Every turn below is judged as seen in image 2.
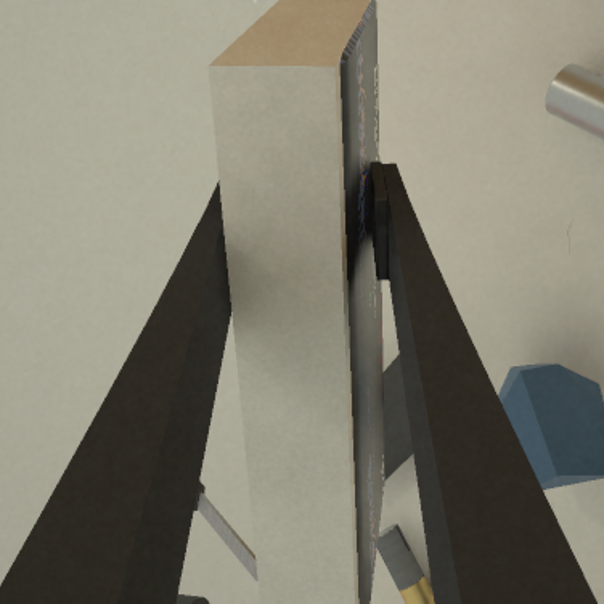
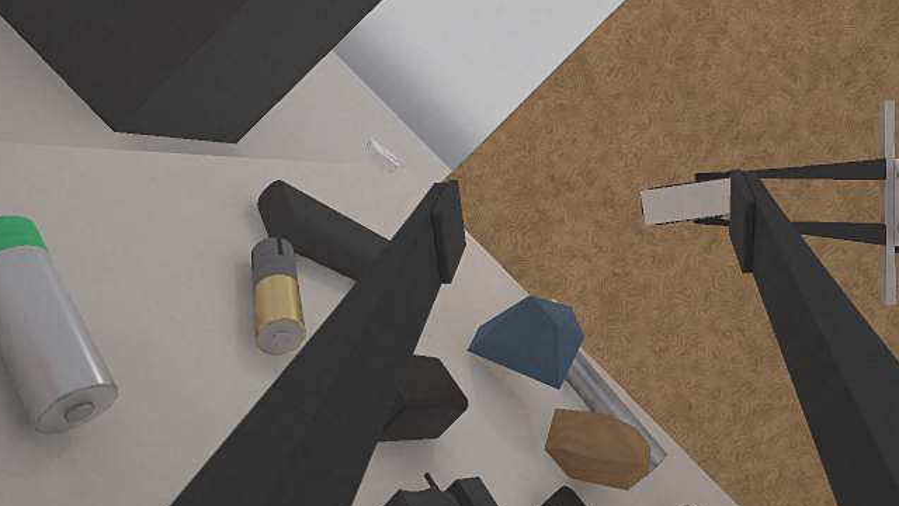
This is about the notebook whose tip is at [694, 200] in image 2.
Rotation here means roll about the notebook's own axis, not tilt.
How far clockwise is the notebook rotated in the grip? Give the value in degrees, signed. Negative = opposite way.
-9
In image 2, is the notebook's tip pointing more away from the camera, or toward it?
Toward
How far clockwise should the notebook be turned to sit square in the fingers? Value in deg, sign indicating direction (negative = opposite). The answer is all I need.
+9
